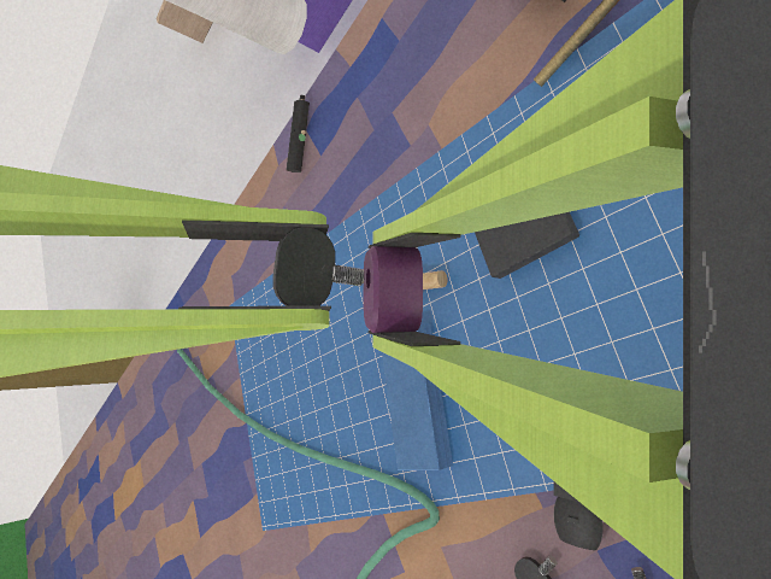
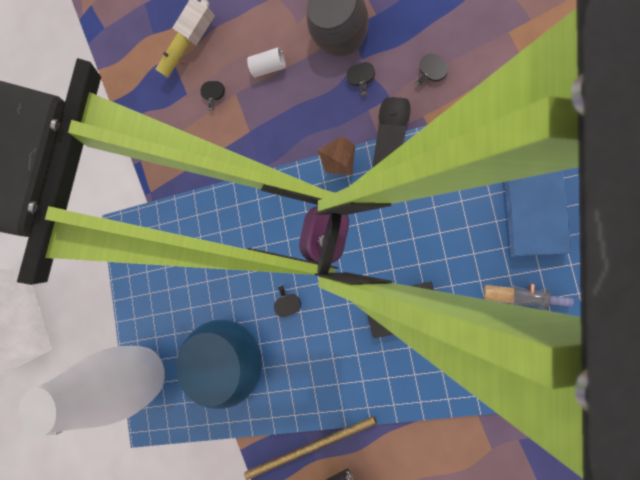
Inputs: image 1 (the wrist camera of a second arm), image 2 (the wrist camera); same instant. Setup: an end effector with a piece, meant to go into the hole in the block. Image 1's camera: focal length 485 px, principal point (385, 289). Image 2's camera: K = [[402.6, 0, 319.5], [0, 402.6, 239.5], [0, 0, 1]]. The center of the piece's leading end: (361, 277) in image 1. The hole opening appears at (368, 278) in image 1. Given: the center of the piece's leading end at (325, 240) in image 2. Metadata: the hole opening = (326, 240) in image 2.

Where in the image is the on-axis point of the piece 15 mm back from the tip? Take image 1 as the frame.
(317, 270)
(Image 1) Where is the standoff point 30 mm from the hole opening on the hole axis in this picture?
(275, 277)
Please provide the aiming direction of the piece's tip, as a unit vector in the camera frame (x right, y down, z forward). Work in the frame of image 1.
[0.89, 0.13, 0.43]
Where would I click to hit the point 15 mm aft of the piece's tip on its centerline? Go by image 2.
(327, 243)
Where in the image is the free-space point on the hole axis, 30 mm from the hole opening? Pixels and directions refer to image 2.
(350, 240)
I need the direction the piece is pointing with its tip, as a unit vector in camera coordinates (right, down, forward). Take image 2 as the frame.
[-0.07, -0.07, 0.99]
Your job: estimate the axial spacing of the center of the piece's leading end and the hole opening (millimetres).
2.7
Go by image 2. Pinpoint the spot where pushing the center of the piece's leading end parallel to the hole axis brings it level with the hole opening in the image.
(323, 240)
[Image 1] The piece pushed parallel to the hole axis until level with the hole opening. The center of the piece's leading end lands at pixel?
(369, 277)
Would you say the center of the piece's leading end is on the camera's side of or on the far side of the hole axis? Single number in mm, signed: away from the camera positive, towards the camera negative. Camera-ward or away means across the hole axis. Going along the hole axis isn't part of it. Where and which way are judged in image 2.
-1.8
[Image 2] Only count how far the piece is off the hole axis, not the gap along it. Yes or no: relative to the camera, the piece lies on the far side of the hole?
No
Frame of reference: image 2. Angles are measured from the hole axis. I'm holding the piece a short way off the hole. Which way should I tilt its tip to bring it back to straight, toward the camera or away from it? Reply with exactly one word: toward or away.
toward
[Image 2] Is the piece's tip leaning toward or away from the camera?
It's leaning away from the camera.
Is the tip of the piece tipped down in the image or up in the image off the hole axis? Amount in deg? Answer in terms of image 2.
5° up
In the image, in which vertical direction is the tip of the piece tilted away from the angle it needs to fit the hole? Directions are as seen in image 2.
Up
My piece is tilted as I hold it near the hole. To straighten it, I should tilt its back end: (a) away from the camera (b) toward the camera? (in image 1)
a
